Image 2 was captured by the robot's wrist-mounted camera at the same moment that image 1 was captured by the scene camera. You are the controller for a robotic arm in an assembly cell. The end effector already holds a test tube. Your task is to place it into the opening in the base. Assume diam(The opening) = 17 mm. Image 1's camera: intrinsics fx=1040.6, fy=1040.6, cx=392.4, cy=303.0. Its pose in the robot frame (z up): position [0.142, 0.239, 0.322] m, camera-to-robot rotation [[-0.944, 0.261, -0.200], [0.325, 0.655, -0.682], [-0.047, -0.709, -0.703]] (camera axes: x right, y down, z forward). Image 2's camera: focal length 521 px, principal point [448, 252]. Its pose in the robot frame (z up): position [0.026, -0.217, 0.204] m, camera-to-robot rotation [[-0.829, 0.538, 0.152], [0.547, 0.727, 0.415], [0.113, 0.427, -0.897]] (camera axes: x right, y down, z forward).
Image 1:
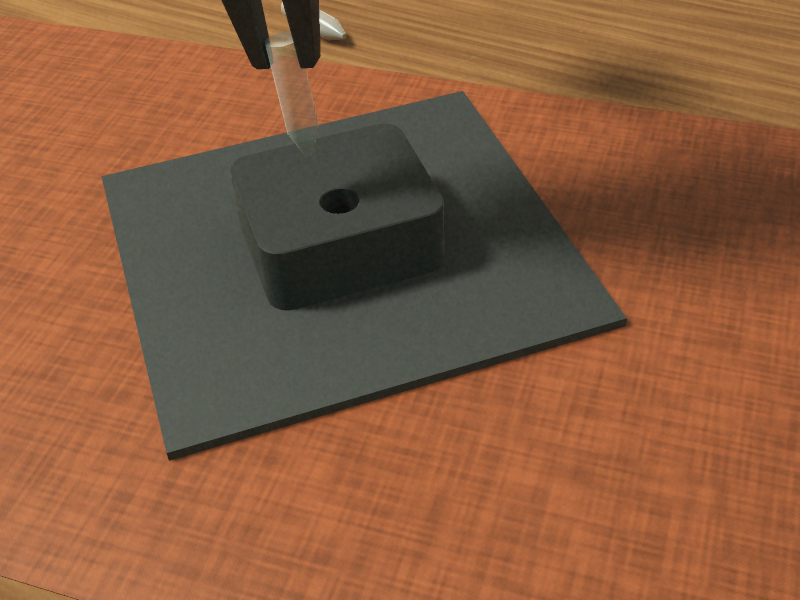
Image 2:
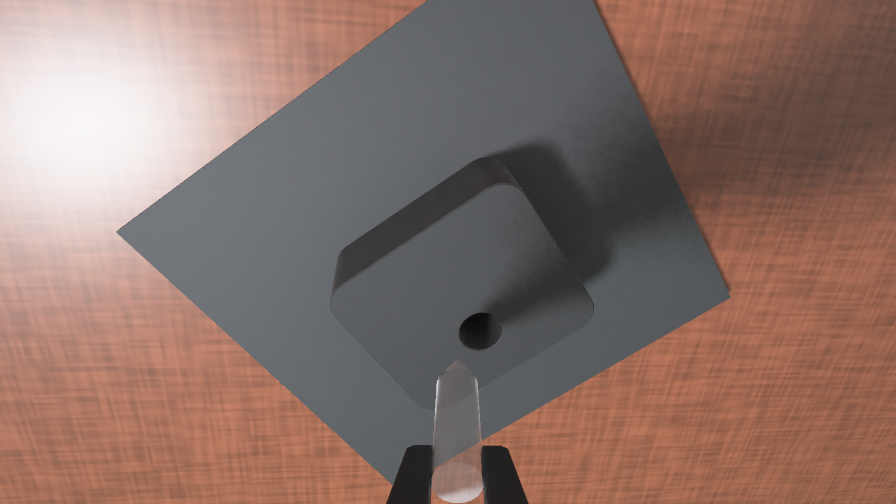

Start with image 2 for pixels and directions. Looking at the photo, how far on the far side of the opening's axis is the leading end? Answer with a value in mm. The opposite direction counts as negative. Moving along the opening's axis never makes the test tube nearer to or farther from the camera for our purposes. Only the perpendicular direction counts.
-4.5

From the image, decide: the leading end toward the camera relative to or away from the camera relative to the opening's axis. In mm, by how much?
4.5 mm toward

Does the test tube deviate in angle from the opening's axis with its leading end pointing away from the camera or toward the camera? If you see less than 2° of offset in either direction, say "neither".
away

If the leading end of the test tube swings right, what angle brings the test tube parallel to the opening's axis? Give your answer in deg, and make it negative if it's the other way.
-6

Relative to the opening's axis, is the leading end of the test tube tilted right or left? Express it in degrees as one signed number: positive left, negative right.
-6

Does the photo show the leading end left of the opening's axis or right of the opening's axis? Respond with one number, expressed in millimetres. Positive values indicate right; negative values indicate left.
-11.4

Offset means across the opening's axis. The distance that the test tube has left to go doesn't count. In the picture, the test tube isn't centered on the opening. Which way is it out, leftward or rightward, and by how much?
Leftward, 11.4 mm
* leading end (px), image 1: [309, 154]
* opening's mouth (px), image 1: [339, 200]
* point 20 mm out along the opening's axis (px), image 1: [335, 163]
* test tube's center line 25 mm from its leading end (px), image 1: [296, 101]
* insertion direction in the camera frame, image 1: [0.05, 0.71, 0.70]
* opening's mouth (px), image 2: [481, 331]
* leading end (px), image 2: [457, 364]
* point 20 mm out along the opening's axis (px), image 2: [490, 364]
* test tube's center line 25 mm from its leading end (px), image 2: [457, 411]
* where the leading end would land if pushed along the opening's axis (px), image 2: [450, 329]
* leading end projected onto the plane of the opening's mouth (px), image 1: [314, 194]
